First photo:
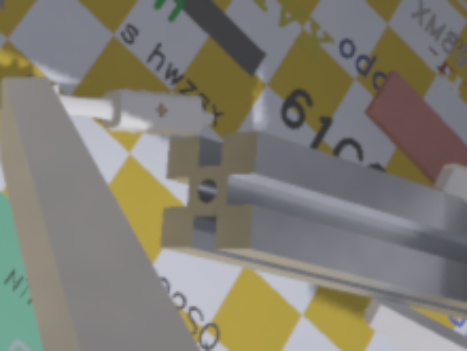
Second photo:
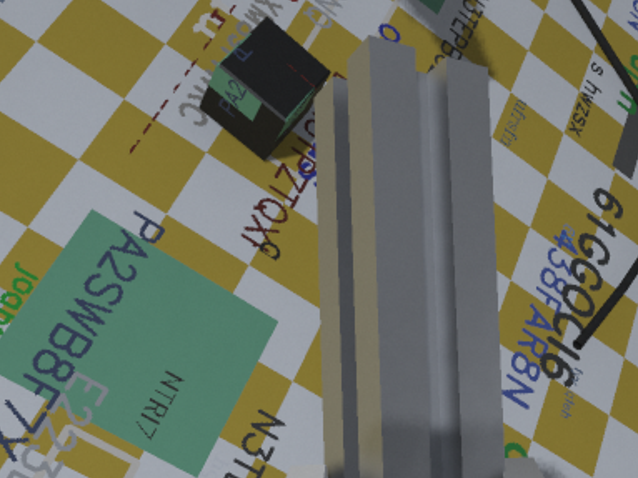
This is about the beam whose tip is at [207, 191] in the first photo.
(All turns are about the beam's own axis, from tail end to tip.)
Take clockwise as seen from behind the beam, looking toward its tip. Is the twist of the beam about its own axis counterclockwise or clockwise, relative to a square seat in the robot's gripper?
Clockwise
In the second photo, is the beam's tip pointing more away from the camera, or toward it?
Away
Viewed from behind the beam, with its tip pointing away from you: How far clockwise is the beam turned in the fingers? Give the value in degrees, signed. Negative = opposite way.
+28
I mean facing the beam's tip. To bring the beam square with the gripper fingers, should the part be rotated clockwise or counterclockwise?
Clockwise
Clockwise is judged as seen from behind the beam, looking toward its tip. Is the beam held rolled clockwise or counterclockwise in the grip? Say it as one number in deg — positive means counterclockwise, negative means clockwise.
-28
